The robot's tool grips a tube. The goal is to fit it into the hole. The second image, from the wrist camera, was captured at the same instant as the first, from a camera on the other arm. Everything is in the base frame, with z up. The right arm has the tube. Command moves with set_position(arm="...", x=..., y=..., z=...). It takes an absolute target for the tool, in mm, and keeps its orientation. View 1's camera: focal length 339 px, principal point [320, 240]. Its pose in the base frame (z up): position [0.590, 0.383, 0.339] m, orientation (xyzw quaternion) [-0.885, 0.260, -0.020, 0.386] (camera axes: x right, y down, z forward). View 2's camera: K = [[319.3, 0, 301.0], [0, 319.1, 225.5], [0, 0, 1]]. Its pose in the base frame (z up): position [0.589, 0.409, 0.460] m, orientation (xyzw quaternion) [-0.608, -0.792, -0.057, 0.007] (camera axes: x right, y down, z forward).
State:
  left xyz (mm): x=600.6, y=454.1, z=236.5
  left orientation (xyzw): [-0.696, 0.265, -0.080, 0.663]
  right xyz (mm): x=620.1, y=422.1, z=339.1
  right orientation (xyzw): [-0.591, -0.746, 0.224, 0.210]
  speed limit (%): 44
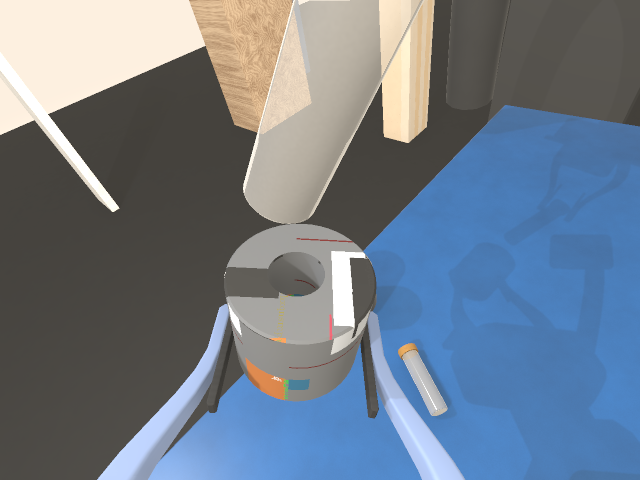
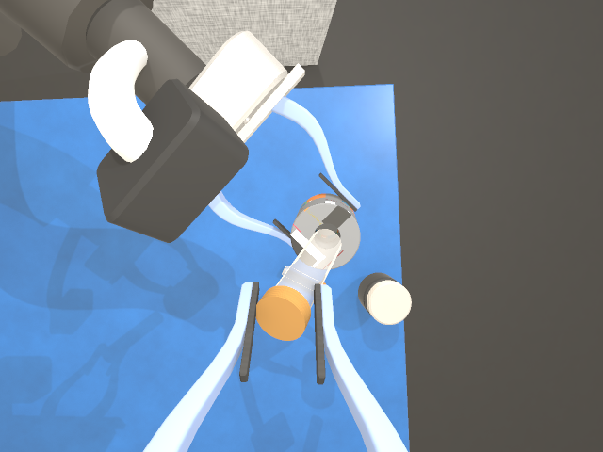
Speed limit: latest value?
44%
